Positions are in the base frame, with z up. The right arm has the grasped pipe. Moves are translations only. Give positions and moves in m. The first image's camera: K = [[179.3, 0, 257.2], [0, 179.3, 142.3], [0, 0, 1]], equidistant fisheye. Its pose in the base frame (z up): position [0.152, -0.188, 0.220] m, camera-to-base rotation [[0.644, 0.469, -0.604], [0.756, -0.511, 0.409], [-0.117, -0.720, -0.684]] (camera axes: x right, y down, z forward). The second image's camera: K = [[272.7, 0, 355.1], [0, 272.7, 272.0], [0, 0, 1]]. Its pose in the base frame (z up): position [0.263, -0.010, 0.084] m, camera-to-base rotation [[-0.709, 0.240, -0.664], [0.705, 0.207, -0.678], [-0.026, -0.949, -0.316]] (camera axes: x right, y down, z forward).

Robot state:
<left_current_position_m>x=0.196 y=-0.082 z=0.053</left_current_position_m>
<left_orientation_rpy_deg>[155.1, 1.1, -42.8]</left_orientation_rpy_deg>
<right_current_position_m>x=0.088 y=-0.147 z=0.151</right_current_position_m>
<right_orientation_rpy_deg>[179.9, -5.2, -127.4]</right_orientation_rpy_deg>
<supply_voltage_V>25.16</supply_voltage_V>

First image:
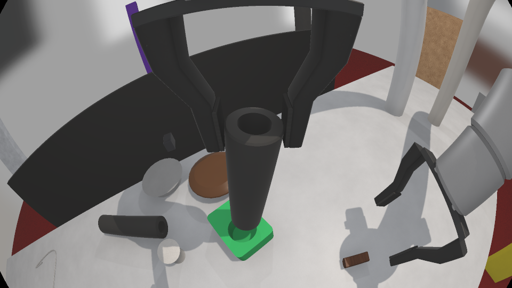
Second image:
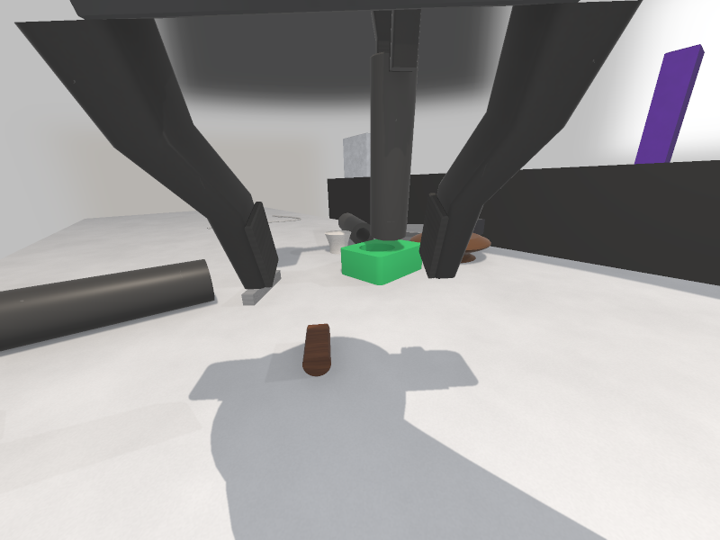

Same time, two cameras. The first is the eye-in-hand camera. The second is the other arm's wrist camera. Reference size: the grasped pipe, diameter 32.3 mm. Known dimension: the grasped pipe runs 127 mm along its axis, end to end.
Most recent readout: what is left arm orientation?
[155.1, 1.1, -42.8]

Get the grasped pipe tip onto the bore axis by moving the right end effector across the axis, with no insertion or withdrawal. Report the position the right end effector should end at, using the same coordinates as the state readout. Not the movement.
x=0.091 y=-0.158 z=0.151

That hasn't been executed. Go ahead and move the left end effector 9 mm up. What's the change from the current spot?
x=0.000 y=0.000 z=0.009
